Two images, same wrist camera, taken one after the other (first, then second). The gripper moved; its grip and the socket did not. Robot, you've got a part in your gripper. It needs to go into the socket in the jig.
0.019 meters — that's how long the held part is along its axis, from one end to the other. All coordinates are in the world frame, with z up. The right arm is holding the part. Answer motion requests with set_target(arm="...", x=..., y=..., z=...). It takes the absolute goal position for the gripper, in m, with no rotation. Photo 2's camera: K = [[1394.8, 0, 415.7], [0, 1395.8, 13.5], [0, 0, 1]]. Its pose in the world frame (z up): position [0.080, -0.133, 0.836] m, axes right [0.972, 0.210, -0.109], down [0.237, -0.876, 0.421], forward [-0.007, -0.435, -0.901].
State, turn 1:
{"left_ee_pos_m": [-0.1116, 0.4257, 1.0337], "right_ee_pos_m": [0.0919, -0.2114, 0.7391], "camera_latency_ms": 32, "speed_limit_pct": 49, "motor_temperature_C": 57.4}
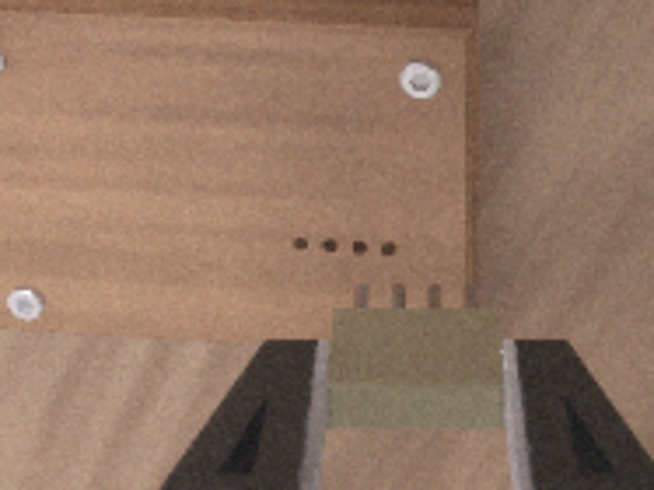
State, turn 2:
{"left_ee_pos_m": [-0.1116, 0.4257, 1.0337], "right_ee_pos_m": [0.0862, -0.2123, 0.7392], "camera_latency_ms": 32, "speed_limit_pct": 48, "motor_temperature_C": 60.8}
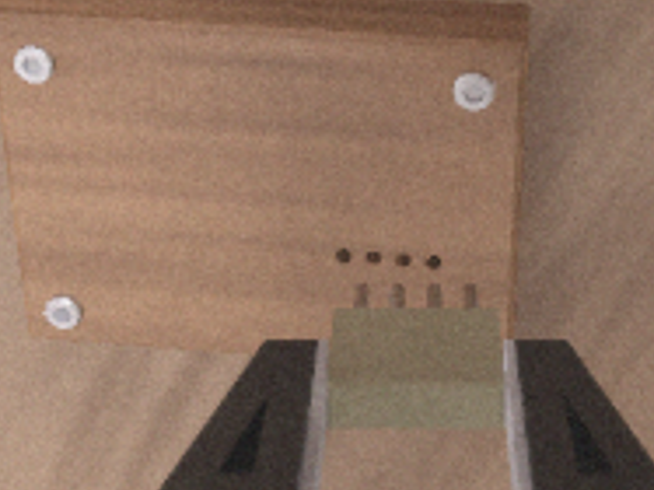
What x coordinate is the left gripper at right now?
-0.1116 m
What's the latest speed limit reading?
48%
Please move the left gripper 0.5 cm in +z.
set_target(arm="left", x=-0.1116, y=0.4257, z=1.0387)
